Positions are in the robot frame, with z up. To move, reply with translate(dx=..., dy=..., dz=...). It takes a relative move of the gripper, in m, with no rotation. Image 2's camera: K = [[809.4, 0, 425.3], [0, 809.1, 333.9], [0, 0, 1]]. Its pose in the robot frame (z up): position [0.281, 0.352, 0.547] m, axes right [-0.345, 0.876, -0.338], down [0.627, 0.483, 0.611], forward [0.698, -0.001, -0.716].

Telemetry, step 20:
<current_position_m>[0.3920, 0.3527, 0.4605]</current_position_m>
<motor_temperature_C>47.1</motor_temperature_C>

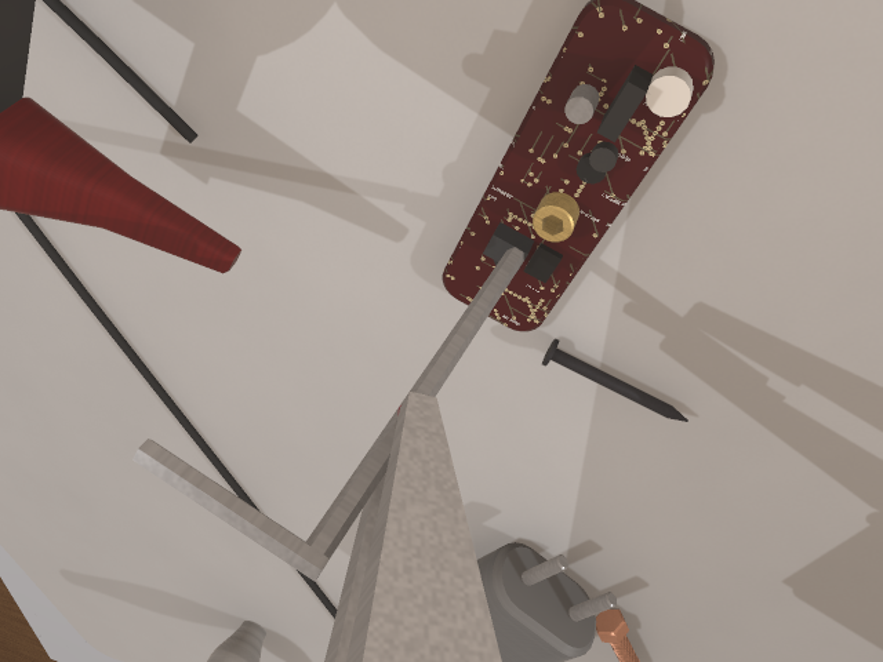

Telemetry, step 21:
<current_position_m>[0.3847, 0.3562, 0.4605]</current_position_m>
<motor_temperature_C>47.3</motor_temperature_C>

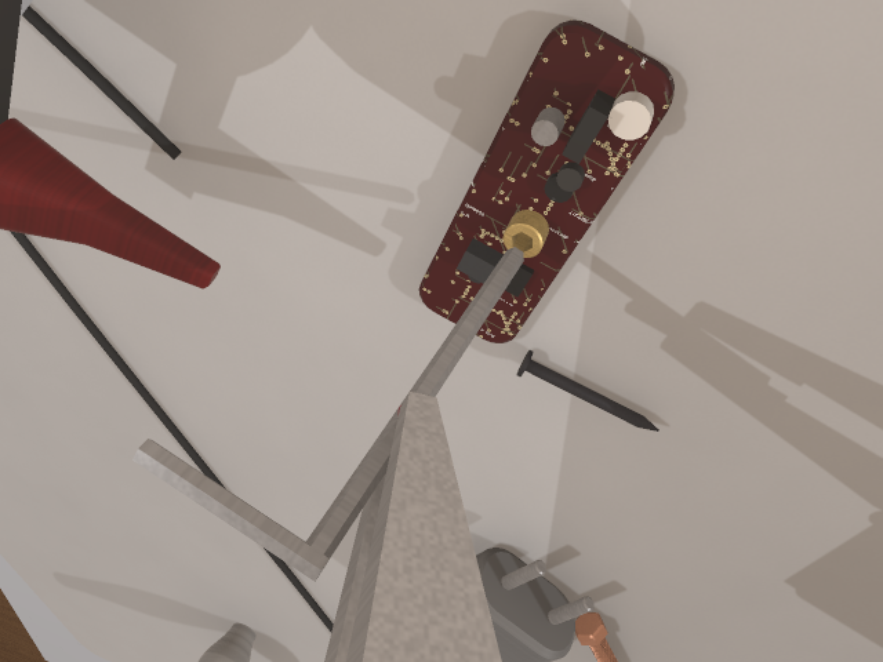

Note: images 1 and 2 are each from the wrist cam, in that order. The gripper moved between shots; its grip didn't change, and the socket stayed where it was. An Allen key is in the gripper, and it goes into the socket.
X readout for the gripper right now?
0.3847 m

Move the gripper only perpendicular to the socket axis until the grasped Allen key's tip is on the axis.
translate(dx=-0.0019, dy=-0.0001, dz=0.0000)

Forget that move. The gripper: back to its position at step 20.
translate(dx=0.0073, dy=-0.0035, dz=0.0000)

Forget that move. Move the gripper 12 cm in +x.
translate(dx=0.1200, dy=0.0000, dz=0.0000)
